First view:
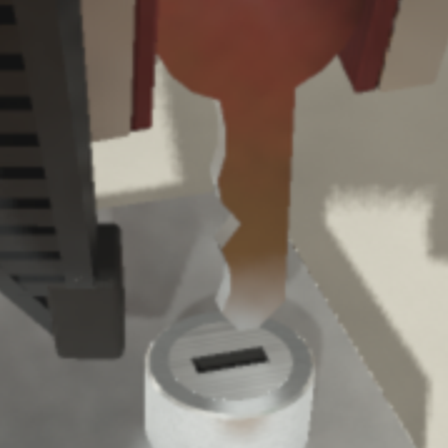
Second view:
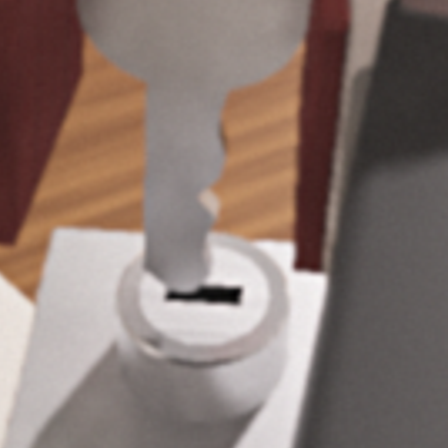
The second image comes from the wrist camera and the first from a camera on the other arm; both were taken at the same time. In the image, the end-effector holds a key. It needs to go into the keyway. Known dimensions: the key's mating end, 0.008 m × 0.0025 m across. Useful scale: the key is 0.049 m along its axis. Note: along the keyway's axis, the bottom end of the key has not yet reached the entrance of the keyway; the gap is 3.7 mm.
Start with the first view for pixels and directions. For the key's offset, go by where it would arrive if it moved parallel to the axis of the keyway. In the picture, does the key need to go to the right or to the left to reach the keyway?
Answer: It needs to go to the left.
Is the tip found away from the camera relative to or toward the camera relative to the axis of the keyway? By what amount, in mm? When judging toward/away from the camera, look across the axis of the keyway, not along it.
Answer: Away, 2.5 mm
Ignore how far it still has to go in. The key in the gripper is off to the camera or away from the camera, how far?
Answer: Away from the camera, 2.5 mm.
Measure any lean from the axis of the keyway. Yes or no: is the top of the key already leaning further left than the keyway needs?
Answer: yes
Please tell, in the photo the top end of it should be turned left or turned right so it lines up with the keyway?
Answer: right
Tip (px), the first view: (246, 321)
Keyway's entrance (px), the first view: (230, 360)
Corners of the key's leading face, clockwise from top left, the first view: (232, 317), (252, 313), (259, 326), (239, 330)
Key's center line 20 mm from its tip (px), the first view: (249, 167)
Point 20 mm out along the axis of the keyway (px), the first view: (238, 209)
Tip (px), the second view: (181, 282)
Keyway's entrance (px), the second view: (204, 294)
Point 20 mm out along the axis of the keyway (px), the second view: (205, 162)
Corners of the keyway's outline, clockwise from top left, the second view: (166, 280), (244, 286), (242, 307), (163, 301)
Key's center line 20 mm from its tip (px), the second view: (187, 145)
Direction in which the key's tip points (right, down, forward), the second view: [-0.07, 0.76, 0.64]
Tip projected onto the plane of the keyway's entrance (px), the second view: (181, 305)
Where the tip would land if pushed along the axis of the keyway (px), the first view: (244, 347)
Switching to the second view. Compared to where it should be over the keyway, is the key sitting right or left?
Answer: left
